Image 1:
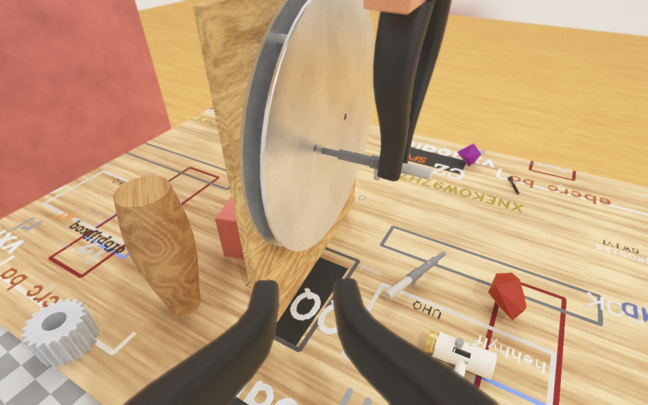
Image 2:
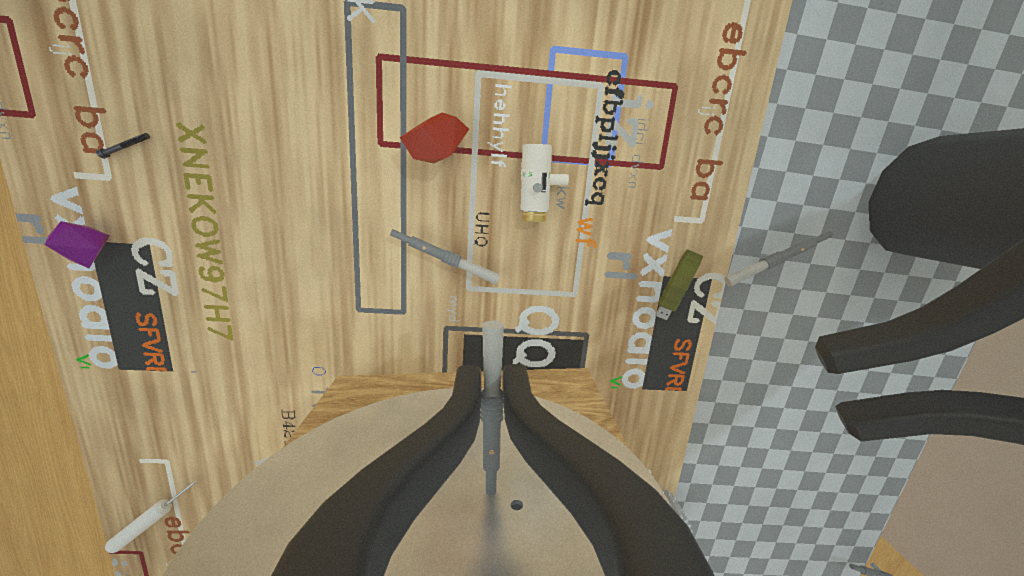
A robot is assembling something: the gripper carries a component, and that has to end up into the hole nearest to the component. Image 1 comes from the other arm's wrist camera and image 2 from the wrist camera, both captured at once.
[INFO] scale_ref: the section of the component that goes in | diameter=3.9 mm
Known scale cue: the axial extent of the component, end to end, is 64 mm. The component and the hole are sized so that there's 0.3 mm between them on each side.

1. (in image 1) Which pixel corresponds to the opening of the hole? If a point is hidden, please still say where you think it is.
(315,148)
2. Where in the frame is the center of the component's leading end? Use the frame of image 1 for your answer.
(322,150)
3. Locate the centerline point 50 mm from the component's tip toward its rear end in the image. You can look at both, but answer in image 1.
(405,168)
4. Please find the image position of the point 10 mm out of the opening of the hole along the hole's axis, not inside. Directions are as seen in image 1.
(331,151)
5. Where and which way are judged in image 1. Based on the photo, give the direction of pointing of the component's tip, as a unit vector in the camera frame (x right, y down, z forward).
[-0.90, -0.25, 0.37]
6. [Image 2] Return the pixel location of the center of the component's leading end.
(491,491)
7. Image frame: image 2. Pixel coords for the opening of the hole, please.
(516,505)
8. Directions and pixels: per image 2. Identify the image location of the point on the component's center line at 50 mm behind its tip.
(492,365)
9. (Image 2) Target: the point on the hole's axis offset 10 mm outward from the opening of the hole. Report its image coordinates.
(516,480)
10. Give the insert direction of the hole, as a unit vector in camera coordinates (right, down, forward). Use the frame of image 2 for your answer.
[0.00, 0.96, 0.28]
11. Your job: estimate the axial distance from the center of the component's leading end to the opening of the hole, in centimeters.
0.02 cm
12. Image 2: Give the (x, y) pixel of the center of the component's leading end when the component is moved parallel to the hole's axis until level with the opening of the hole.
(491,492)
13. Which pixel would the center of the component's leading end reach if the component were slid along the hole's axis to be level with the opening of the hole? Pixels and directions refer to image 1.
(322,150)
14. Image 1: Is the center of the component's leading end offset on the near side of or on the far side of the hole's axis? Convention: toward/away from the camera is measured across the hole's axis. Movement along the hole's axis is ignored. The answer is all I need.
Far side
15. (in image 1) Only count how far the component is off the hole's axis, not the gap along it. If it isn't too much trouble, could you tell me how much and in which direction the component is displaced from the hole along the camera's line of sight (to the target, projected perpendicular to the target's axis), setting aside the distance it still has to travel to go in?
10.6 mm away from the camera
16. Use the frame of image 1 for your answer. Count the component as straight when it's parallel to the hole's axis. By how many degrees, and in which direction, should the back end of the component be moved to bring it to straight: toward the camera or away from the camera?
2°, away from the camera
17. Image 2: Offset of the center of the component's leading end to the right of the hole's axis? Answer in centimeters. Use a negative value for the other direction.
-0.89
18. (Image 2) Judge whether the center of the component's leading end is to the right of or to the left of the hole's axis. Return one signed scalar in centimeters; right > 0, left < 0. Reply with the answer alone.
-0.89
